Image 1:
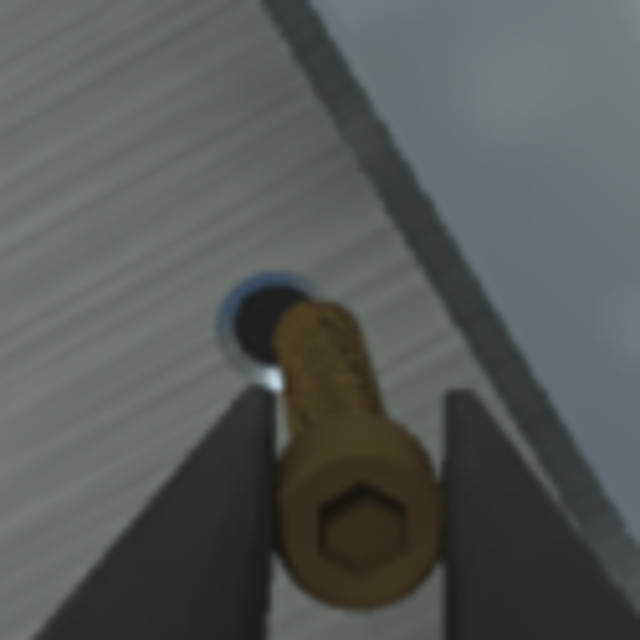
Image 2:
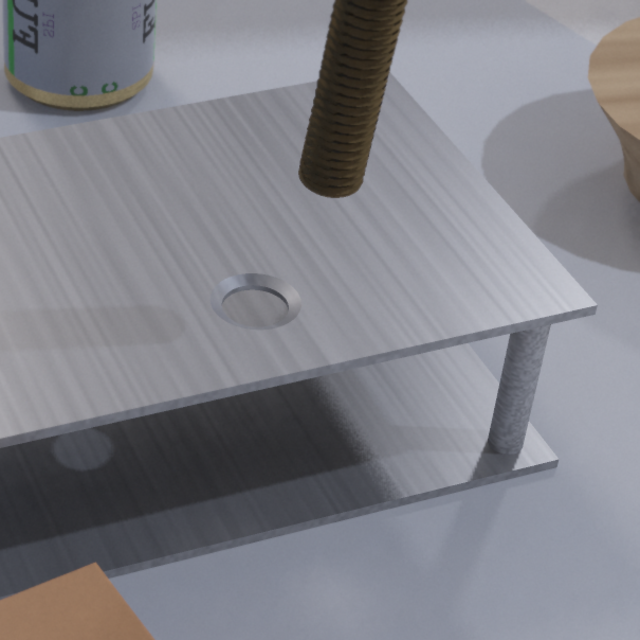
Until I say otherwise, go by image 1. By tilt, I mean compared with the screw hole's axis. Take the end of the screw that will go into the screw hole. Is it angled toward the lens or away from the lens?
Away from the lens
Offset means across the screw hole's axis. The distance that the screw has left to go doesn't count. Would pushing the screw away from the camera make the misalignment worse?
No
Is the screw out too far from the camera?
No
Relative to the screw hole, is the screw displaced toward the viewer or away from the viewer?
Toward the viewer
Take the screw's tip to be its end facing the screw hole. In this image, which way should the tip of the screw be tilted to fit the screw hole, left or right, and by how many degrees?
Right, 4.7 degrees
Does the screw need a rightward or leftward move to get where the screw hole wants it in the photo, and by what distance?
Leftward, 3.8 mm
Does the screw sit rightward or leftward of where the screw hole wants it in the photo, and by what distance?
Rightward, 3.8 mm
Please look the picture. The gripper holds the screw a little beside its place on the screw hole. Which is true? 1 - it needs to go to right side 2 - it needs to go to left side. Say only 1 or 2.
2
